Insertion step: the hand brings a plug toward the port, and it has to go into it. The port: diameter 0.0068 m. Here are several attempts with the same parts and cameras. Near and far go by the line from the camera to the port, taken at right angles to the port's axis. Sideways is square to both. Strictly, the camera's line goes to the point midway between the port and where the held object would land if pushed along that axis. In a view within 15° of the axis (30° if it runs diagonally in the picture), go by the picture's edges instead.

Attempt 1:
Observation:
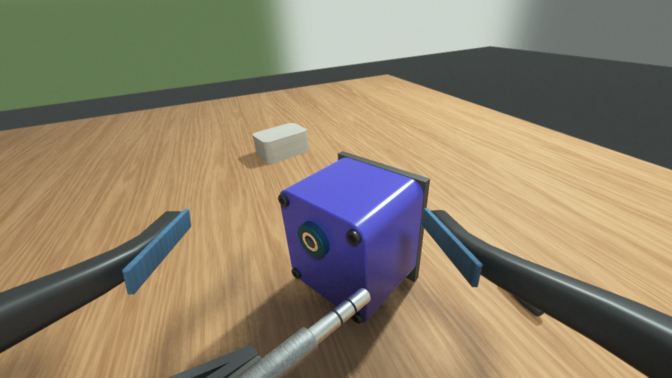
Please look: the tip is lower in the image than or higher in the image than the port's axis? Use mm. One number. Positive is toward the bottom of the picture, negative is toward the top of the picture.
32.8

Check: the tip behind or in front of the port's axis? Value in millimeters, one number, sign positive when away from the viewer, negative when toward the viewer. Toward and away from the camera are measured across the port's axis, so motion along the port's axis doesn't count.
-11.1

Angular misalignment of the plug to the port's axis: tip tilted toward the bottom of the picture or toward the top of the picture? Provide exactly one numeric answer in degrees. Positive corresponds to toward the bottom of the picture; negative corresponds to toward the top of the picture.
5

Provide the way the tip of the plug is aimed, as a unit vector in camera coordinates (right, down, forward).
[0.75, -0.37, 0.55]

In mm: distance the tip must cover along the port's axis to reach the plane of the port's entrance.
0.4 mm

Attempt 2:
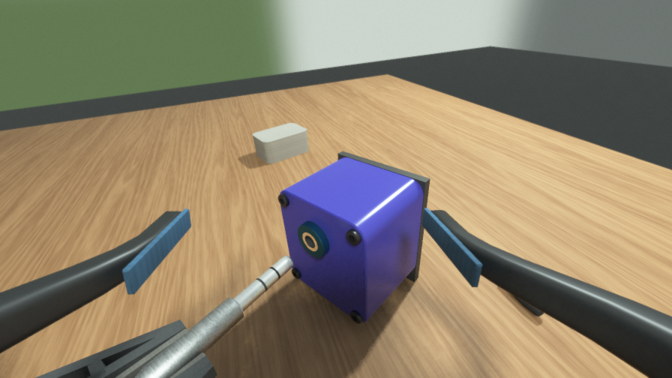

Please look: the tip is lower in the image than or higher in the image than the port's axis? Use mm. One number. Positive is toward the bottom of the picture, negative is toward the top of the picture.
1.3

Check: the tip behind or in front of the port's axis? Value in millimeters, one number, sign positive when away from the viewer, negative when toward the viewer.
1.9

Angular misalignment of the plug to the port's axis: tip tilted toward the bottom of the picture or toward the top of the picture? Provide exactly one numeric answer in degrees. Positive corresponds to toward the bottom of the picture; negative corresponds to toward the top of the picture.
-4

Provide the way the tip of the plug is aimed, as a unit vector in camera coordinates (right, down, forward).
[0.61, -0.45, 0.65]

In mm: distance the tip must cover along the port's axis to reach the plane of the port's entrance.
12.7 mm

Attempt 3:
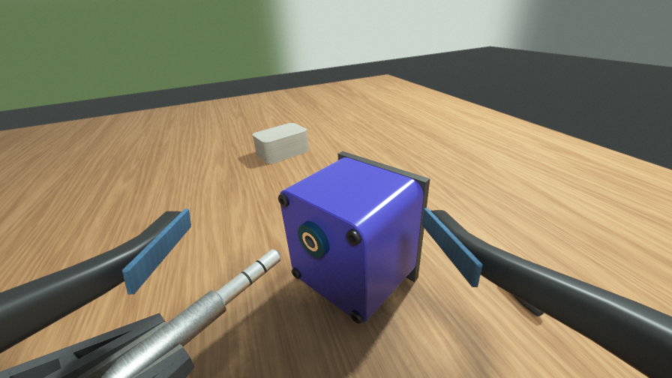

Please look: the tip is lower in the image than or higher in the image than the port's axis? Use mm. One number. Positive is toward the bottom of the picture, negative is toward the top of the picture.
-4.0

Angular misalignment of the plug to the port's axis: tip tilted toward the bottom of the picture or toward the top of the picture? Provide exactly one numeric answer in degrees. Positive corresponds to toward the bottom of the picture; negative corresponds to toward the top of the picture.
-3

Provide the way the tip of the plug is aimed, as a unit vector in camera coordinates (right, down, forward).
[0.62, -0.44, 0.65]

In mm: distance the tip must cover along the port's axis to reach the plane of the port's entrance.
16.9 mm

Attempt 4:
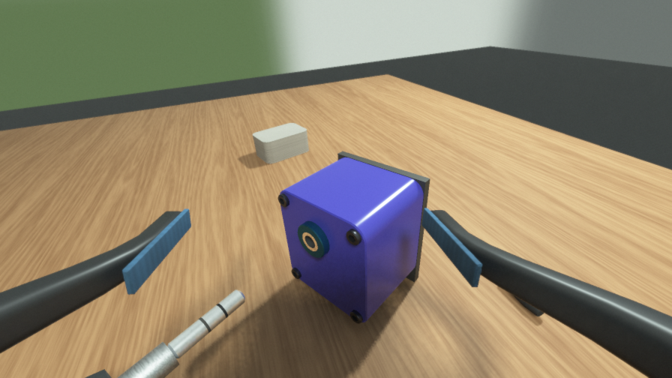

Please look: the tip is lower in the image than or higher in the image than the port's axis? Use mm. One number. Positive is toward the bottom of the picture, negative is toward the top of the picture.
1.1

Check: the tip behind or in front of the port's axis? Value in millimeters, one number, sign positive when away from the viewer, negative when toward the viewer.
4.1

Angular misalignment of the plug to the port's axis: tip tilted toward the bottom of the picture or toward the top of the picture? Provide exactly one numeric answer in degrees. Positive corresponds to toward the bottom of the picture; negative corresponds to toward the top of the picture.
-4

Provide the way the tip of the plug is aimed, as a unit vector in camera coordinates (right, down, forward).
[0.62, -0.44, 0.65]

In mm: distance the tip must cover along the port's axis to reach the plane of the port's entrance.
37.1 mm

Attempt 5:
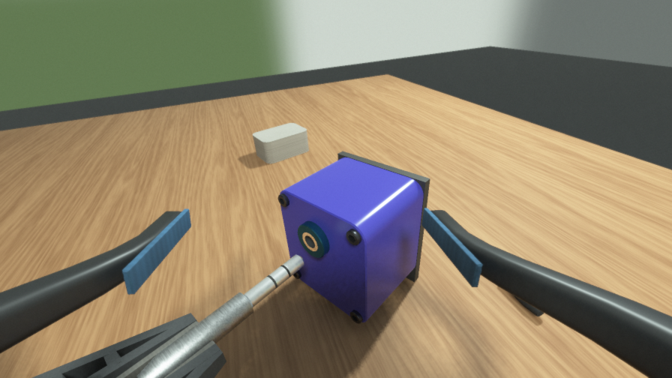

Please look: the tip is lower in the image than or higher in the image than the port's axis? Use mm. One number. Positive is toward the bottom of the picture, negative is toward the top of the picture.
3.9

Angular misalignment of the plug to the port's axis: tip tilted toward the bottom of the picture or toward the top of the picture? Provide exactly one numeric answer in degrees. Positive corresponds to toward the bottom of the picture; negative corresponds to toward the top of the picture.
-1

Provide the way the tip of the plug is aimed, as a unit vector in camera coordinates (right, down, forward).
[0.66, -0.43, 0.62]

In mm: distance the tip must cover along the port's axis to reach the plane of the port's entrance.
8.1 mm

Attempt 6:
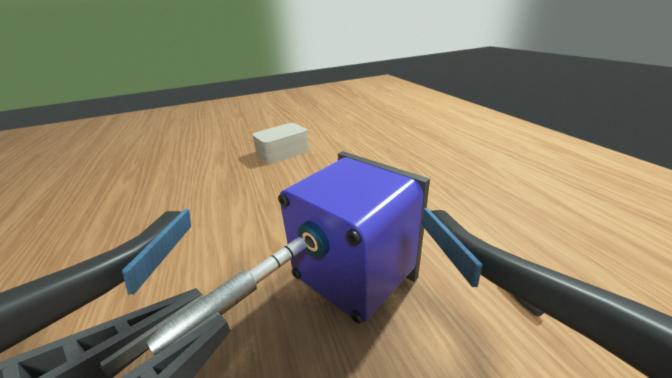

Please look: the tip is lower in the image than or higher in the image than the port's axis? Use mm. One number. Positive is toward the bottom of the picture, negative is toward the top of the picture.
-1.9

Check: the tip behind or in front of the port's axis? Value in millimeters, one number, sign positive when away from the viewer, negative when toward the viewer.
1.9

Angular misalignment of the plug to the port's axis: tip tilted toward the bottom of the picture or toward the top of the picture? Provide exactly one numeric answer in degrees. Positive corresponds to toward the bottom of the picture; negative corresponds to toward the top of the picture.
0

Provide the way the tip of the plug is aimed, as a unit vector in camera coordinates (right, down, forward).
[0.68, -0.42, 0.60]

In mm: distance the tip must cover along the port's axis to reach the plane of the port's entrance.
1.8 mm

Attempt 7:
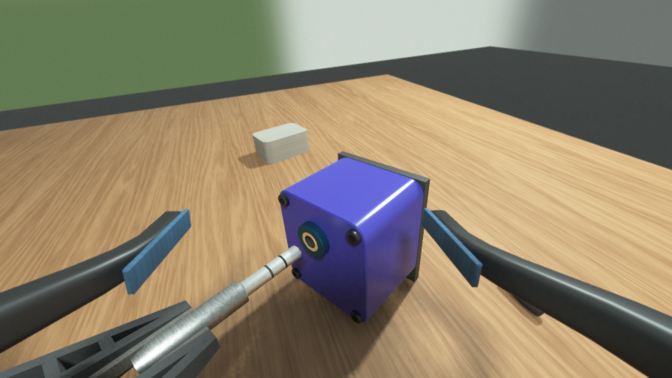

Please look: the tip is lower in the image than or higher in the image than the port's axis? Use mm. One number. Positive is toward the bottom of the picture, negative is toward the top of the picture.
0.0

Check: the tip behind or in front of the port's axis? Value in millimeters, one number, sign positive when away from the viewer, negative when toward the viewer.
0.0

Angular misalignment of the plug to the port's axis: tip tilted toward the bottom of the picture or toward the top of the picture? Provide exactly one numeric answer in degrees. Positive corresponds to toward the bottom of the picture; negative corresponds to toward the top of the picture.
0

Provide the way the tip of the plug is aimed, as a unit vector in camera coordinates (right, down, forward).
[0.68, -0.42, 0.60]

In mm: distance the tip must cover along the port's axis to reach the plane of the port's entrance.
7.4 mm

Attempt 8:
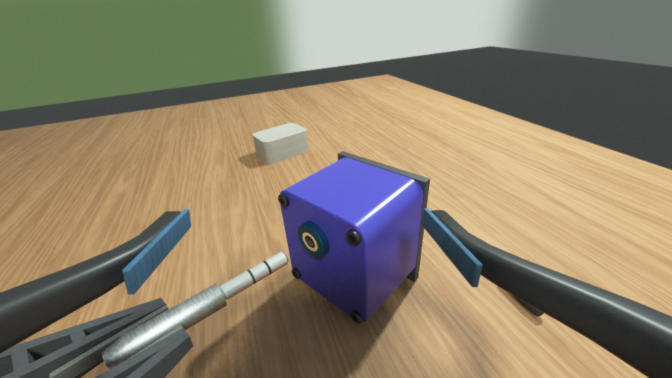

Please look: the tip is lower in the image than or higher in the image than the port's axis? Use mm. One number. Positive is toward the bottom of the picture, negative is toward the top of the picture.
-1.0

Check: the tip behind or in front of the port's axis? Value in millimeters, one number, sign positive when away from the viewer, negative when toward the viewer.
1.0

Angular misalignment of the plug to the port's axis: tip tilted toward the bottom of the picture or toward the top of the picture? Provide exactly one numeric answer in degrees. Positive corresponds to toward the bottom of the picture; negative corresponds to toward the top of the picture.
5

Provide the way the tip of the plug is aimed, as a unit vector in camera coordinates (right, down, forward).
[0.77, -0.38, 0.52]

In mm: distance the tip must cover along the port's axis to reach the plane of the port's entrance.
13.7 mm
